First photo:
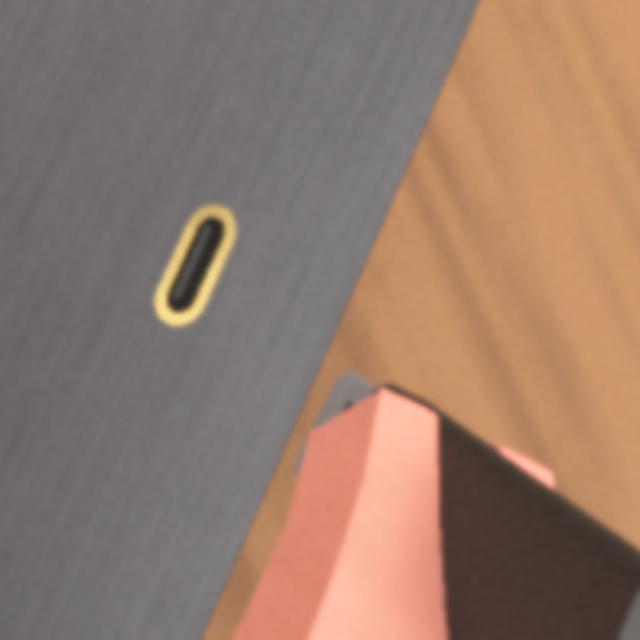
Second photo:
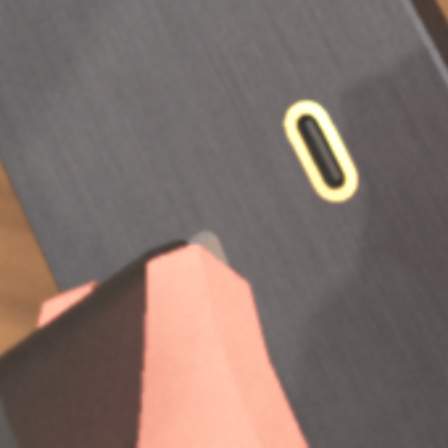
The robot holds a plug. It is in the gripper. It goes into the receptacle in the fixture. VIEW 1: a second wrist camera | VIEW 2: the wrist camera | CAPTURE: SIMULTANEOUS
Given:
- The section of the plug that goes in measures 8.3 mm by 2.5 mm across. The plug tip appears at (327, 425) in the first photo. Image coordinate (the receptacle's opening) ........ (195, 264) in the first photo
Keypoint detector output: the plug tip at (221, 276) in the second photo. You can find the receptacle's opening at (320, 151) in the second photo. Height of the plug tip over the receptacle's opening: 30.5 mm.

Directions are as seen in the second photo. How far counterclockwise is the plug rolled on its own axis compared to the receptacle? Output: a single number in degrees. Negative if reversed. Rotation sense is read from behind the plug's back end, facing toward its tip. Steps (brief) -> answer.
Across its tip, its midline runs from (202, 231) to (239, 322)
Matched to the receptacle, that would run from (199, 232) to (242, 321)
So it's rolled about 4° clockwise
=> -4

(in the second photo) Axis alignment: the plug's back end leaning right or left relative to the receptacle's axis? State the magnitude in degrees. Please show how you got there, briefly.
Tip at (221, 276)
30 mm back along its center line: (56, 412)
If it were straight, that would be at (65, 409)
The difference has a component of 9.7 px left
At about 12.84 px/mm, that's 9.7 / 12.84 = 0.8 mm
Its back end leans asin(0.8 / 30) = 2° that way, so its tip points right
=> left, 2°

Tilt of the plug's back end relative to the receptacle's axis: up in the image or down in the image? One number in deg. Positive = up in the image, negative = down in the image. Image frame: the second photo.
-1

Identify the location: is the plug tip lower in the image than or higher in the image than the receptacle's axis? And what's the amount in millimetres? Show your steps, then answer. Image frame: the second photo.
Tip at (221, 276), receptacle at (320, 151)
Gap along the axis ≈ 30.5 mm
Pushed straight in, it lands at (326, 187)
Its miss has a component of 35.6 px down in the image
Scale that way ≈ 9.57 px/mm
Offset = 35.6 / 9.57 = 3.7 mm
=> lower, 3.7 mm
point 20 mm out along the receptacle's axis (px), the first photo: (298, 338)
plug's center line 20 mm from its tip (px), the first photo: (466, 535)
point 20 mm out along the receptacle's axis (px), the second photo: (256, 201)
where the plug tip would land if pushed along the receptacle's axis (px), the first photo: (165, 298)

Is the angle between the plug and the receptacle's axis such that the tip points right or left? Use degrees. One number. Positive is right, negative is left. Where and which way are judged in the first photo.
1
